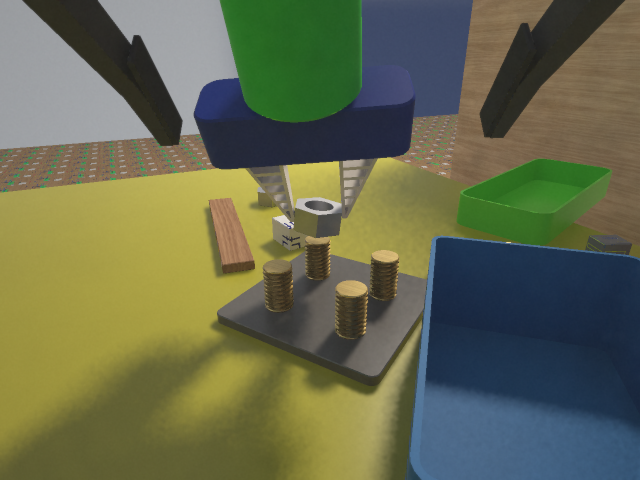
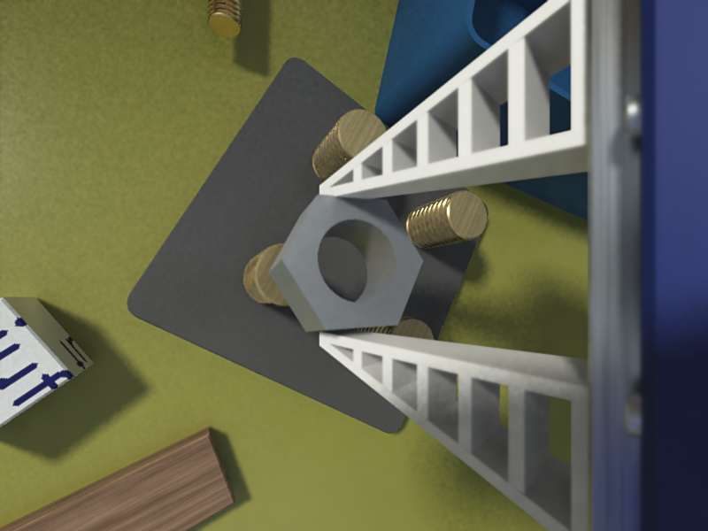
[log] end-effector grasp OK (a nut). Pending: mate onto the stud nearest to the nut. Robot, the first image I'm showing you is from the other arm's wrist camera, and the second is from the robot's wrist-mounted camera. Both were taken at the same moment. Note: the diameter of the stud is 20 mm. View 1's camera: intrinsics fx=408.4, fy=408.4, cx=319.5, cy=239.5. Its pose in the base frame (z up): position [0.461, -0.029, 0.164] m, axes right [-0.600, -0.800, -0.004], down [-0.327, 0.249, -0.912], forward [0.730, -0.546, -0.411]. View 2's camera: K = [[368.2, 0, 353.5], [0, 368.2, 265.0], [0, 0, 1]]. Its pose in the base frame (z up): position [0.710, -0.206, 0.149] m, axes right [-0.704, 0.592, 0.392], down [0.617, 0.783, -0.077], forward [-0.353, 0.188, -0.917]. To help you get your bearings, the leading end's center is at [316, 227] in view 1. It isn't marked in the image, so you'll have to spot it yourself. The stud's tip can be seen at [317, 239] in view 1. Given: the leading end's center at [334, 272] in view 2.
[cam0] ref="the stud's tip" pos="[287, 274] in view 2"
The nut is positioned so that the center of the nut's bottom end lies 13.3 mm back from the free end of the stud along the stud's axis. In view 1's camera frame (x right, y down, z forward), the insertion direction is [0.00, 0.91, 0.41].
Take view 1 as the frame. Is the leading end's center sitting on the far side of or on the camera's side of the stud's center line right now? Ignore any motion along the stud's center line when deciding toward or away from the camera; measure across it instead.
camera's side
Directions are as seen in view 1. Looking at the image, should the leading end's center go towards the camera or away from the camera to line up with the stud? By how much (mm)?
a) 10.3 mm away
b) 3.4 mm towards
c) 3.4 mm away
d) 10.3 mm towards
a
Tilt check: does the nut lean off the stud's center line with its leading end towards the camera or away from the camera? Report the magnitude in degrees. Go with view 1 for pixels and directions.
away, 0.3°
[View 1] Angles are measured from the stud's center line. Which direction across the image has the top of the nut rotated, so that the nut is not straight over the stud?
Right
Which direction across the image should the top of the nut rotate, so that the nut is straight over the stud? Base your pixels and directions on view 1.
Left
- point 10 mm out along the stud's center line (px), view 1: [317, 226]
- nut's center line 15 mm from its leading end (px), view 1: [318, 208]
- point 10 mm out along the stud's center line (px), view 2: [295, 272]
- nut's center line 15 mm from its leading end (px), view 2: [355, 261]
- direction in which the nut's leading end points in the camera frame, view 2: [-0.39, 0.19, 0.90]
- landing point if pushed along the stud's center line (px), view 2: [319, 274]
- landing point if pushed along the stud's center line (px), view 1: [316, 244]
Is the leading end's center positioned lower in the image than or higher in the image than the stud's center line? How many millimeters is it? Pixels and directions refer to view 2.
lower, 2.1 mm
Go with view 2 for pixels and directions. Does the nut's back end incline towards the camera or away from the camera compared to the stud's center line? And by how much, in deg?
away, 1.3°
